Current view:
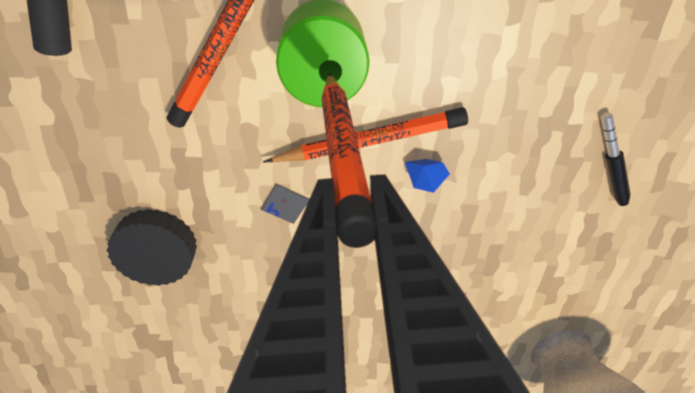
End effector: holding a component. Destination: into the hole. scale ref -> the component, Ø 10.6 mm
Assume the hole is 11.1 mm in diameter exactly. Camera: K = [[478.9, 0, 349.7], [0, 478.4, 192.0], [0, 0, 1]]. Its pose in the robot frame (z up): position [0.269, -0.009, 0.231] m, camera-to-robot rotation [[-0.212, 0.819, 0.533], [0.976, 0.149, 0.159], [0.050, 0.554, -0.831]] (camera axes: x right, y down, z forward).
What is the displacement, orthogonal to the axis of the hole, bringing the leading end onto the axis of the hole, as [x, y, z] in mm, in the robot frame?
[-1.3, 0.2, 0.0]
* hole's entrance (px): (330, 71)
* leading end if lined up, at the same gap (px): (330, 71)

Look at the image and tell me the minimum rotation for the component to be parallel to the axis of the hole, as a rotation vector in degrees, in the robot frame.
[3, 1, 0]
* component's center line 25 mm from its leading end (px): (333, 94)

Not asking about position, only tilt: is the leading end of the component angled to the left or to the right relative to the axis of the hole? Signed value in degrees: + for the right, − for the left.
-2.7
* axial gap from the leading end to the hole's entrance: 0 mm

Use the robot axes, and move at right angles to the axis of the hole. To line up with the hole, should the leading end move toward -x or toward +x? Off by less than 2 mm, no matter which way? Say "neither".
neither
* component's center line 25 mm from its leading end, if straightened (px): (330, 94)

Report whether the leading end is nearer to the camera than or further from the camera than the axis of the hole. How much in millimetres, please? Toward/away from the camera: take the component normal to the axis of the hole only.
1 mm further

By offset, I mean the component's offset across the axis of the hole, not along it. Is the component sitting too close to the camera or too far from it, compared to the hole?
Too far
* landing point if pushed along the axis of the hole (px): (329, 74)
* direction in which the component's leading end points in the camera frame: [-0.10, -0.55, 0.83]
